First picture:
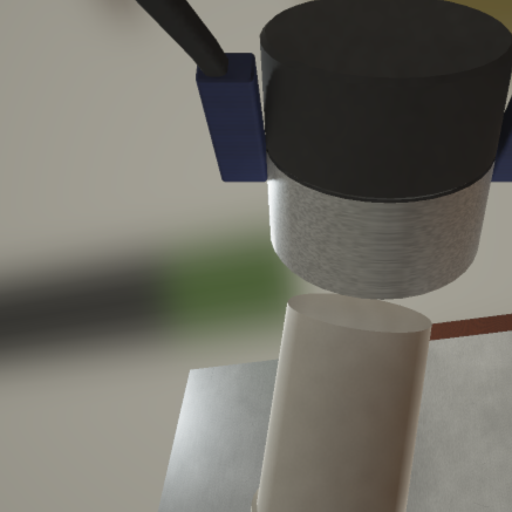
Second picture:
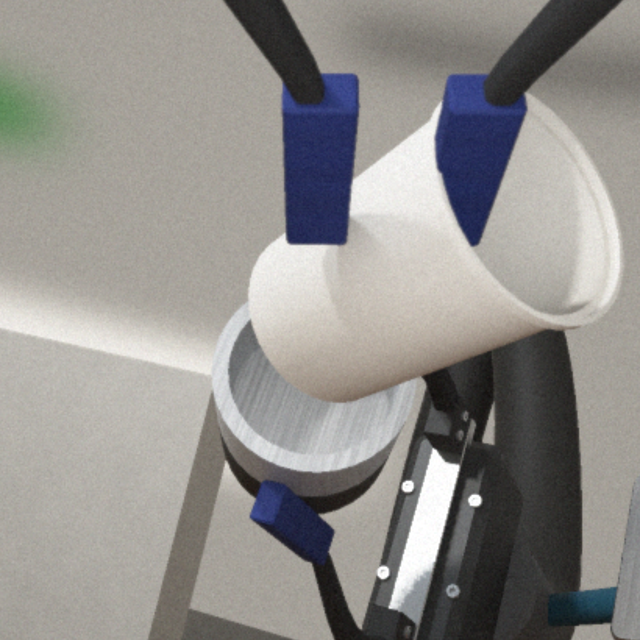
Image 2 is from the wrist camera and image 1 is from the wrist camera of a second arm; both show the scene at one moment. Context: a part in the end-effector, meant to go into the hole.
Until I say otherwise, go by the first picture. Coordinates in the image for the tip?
(359, 311)
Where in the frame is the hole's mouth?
(373, 228)
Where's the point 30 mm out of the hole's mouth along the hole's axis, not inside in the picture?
(368, 316)
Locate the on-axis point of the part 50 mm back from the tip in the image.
(333, 485)
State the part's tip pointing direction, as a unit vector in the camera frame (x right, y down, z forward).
[0.14, -0.99, -0.09]
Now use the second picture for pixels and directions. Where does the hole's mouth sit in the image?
(314, 370)
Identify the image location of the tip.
(326, 315)
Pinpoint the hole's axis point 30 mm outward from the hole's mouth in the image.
(321, 319)
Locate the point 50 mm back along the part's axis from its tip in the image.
(492, 222)
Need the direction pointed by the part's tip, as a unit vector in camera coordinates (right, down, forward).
[-0.56, 0.34, 0.76]
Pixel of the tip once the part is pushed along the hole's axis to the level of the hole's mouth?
(319, 362)
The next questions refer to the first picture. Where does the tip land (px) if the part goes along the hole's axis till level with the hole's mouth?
(363, 229)
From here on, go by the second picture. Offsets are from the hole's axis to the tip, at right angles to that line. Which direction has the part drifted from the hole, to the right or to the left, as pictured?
It has drifted to the right.
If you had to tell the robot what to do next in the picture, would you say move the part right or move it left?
I'd say move it left.
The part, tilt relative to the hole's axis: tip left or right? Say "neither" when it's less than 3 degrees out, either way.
left
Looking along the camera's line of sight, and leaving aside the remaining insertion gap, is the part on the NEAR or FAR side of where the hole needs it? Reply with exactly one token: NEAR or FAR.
FAR
